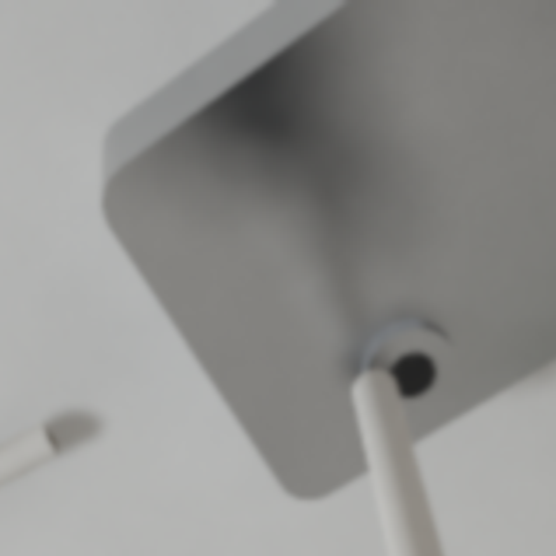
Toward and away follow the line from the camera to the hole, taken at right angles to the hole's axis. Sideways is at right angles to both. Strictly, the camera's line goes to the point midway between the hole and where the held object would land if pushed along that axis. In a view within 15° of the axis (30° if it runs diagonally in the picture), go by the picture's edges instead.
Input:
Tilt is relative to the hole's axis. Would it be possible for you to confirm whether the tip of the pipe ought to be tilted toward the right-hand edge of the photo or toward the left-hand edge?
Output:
It ought to be tilted toward the left-hand edge.
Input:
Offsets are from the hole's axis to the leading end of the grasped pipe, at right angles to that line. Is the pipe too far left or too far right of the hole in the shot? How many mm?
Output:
Left, 6.0 mm
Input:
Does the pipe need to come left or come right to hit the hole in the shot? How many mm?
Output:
Right, 6.0 mm
